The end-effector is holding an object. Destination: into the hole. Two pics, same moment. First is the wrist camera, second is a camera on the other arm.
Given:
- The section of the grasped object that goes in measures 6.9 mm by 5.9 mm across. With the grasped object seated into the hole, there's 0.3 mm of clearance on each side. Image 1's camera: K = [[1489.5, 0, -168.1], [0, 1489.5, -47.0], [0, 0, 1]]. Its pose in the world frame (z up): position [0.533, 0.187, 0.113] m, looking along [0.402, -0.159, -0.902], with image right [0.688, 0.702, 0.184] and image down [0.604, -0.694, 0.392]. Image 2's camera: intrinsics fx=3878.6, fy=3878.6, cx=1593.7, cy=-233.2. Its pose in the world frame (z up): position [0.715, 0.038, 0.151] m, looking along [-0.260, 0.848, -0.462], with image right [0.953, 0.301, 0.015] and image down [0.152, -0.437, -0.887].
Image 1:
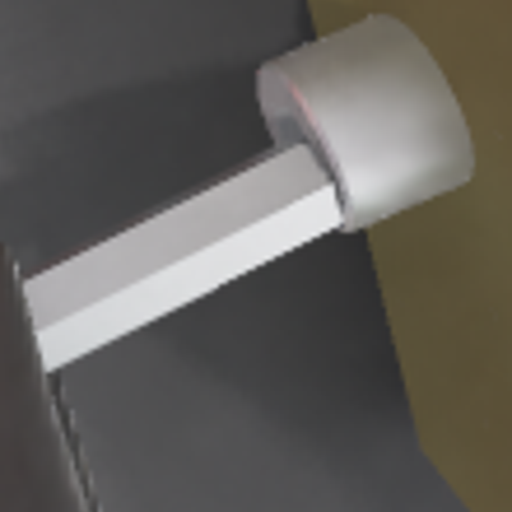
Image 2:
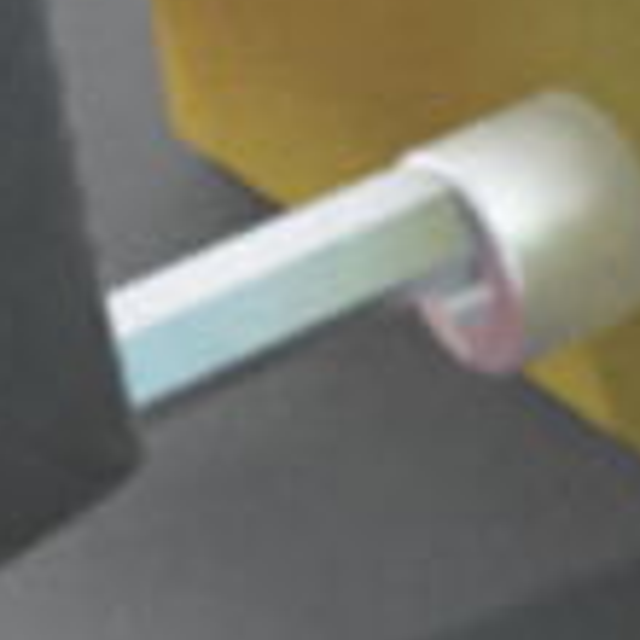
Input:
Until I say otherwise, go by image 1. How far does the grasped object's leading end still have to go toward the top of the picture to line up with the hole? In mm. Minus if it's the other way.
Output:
2.3

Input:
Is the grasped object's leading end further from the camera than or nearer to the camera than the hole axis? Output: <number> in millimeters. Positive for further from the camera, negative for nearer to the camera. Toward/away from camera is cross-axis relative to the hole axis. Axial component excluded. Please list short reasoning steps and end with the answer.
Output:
Image 1: tip at (319, 178), hole at (299, 149)
Image 2: tip at (441, 218), hole at (452, 268)
Let g be the gap along the axis, d the offset away from image 1's camera, and s the offset downward in image 1
s ≈ 2.3 mm
In image 1 it looks -0.3 mm out along the axis: 0.97 g + 0.24 d = -0.3
In image 2 it looks -2.7 mm across the axis (down is positive): 1.0 d - 0.05 s = -2.7
Solving: g = 0.3 mm, d = -2.6 mm
Answer: -2.6

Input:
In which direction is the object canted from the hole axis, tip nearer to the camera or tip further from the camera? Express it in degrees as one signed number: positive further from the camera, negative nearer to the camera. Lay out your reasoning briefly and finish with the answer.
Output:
If it were straight, the object would be seen about 76° from end-on
It's seen about 75° from end-on
Its back end leans 76 - 75 = 1° nearer to the camera, so its tip points further from the camera
Answer: 1

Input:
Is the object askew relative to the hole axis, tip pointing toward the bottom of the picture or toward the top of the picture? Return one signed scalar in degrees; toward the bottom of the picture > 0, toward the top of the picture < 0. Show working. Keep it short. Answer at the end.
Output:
Tip at (319, 178)
20 mm back along its center line: (58, 309)
If it were straight, that would be at (50, 293)
The difference has a component of 17.7 px toward the bottom of the picture
At about 15.25 px/mm, that's 17.7 / 15.25 = 1.2 mm
Its back end leans asin(1.2 / 20) = 3° that way, so its tip points toward the top of the picture
Answer: -3
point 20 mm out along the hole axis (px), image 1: (39, 261)
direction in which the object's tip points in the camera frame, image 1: [0.90, -0.44, 0.05]
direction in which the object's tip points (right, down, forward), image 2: [0.63, -0.31, 0.71]
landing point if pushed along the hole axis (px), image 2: (446, 216)
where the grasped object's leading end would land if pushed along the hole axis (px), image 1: (323, 176)

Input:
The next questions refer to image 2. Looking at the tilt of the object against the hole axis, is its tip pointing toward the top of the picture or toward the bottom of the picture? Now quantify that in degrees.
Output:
down, 1°
